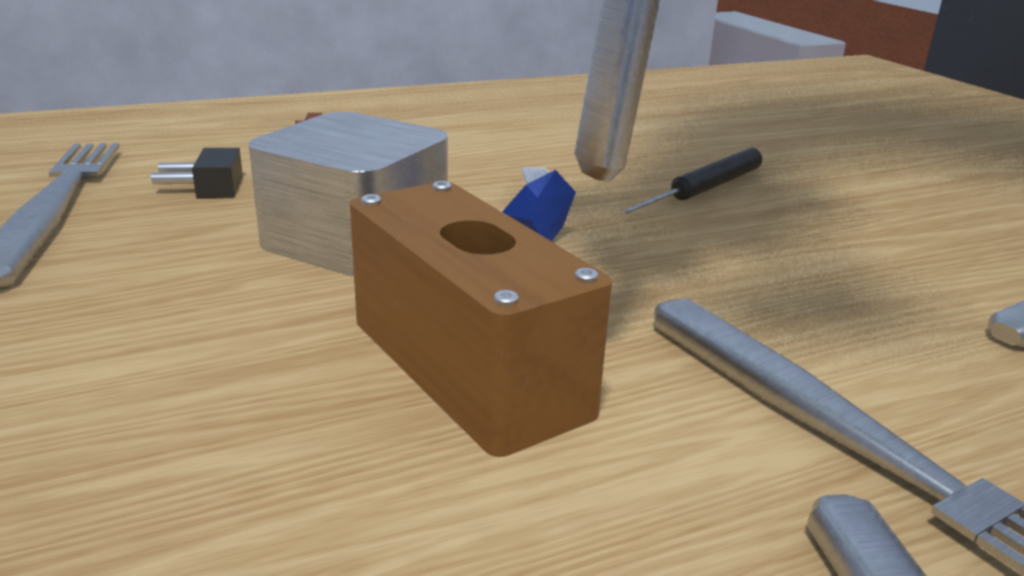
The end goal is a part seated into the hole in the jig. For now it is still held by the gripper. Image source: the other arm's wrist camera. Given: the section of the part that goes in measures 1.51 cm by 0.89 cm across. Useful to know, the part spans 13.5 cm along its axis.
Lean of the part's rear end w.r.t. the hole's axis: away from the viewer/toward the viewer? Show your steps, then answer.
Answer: Leading end at [596, 175]
30 mm back along its center line: [620, 51]
If it were straight, that would be at [606, 51]
The difference has a component of 2.1 px away from the viewer
At about 0.94 px/mm, that's 2.1 / 0.94 = 2.2 mm
Its rear end leans asin(2.2 / 30) = 4° that way, so its leading end points toward the viewer
Answer: away
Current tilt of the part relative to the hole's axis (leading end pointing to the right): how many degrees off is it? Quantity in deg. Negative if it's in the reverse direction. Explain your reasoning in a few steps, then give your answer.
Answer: Leading end at [596, 175]
30 mm back along its center line: [620, 51]
If it were straight, that would be at [606, 51]
The difference has a component of 14.6 px to the right
At about 4.33 px/mm, that's 14.6 / 4.33 = 3.4 mm
Its rear end leans asin(3.4 / 30) = 7° that way, so its leading end points to the left
Answer: -7
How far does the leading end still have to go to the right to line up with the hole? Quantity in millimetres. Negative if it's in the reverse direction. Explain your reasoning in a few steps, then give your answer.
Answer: Leading end at [596, 175], hole at [477, 236]
Gap along the axis ≈ 18.2 mm
Pushed straight in, it lands at [590, 243]
Its miss has a component of 113.3 px to the right
Scale that way ≈ 3.89 px/mm
Offset = 113.3 / 3.89 = 29.1 mm
Answer: -29.1
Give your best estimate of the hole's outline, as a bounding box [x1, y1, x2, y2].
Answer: [440, 220, 515, 254]
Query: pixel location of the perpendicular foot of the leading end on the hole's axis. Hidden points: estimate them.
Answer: [478, 169]
